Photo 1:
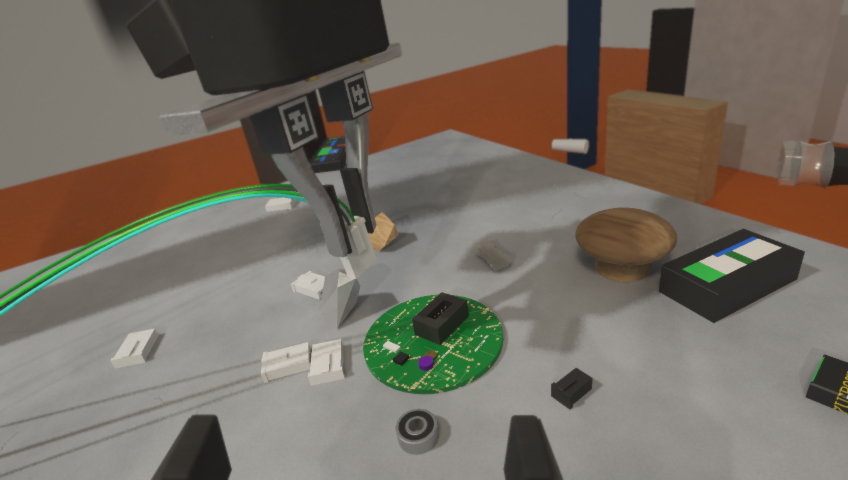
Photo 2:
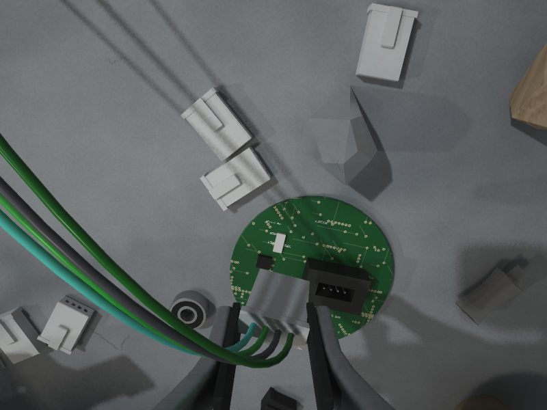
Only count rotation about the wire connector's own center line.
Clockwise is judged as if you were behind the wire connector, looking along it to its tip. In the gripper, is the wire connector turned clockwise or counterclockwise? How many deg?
clockwise, 12.2°
